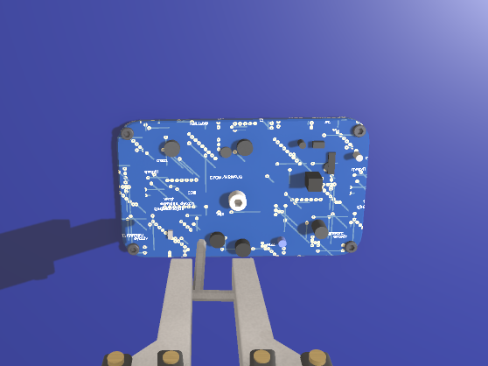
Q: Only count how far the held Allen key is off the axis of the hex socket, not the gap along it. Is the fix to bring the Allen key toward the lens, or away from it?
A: Toward the lens, 2.2 mm.

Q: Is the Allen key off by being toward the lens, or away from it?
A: Away from the lens, 2.2 mm.

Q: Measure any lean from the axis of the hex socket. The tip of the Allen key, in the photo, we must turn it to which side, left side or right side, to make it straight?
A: left

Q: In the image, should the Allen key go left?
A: No
